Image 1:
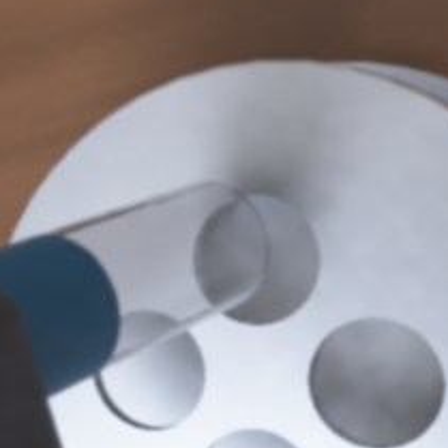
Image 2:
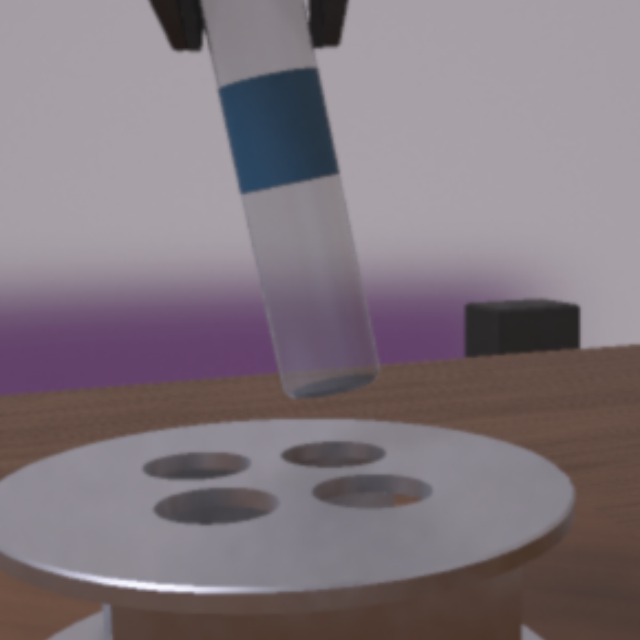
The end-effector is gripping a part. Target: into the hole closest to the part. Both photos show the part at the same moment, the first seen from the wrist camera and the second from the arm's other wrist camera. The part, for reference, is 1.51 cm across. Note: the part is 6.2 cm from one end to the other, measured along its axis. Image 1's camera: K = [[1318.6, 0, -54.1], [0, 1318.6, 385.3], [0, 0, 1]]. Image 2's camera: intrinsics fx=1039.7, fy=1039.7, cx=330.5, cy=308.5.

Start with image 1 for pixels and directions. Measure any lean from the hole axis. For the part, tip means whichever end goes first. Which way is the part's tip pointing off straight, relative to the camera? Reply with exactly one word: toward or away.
toward
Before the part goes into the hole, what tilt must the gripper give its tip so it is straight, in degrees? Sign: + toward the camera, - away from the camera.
-10°
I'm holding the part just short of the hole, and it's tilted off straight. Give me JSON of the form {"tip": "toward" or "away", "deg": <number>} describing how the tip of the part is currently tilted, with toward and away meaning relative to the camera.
{"tip": "toward", "deg": 10}
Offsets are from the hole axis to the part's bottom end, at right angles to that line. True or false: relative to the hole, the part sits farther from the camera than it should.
True
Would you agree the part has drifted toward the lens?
No
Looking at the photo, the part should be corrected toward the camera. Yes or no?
Yes
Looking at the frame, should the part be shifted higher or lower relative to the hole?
Lower
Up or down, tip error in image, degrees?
Up 3°
